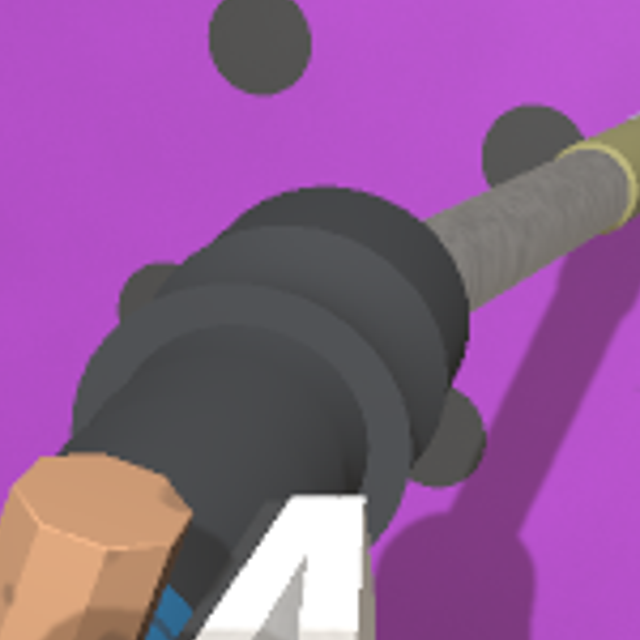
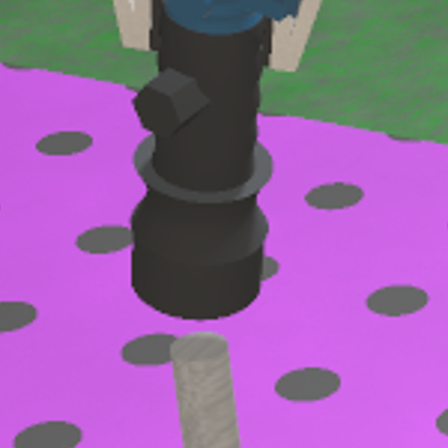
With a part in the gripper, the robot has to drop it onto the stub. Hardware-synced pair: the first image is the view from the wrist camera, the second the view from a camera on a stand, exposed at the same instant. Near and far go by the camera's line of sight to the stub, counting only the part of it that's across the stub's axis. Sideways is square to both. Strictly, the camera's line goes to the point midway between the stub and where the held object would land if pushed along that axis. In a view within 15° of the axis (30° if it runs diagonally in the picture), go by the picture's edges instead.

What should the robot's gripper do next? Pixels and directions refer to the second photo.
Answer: Tilt the part's rear end 9 degrees to the left and 9 degrees away from the viewer, pivoting on its leading end. Shift the part 0.9 mm to the left and 1.1 mm toward the viewer. Then push it straight on.

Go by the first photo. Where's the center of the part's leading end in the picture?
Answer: (334, 314)

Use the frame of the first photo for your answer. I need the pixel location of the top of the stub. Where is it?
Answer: (389, 297)

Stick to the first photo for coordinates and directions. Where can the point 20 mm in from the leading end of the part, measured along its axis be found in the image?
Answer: (257, 420)

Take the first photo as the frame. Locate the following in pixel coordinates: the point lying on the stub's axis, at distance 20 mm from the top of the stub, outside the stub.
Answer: (273, 359)

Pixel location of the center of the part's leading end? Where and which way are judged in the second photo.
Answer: (196, 281)

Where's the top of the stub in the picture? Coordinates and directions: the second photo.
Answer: (198, 346)

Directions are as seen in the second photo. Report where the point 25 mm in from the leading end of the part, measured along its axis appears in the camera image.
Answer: (204, 153)

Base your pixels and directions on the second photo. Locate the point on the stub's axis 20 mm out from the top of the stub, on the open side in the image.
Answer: (184, 237)

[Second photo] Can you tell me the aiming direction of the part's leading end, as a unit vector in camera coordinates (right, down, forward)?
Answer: [-0.17, 0.78, 0.60]

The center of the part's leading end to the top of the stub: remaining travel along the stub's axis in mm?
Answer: 11.2 mm

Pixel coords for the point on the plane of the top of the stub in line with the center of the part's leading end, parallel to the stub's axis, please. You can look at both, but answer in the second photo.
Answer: (204, 342)

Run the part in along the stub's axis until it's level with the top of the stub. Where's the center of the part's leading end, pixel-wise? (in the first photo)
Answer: (395, 282)

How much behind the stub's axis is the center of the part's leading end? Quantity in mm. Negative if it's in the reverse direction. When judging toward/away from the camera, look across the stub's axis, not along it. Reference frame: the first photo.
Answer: -1.1

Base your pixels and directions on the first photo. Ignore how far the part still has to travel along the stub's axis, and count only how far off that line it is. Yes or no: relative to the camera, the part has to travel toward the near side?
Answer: No
